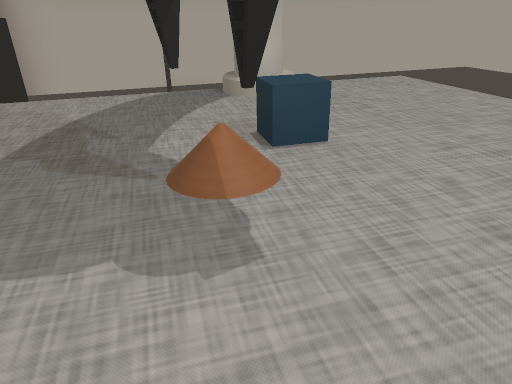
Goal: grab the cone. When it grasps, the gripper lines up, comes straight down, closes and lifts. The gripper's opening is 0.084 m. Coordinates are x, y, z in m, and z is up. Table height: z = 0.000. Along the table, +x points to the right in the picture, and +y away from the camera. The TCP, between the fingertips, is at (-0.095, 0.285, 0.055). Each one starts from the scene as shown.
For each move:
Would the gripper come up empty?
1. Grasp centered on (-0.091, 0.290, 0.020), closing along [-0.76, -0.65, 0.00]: Yes.
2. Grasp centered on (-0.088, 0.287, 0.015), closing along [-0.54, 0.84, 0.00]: Yes.
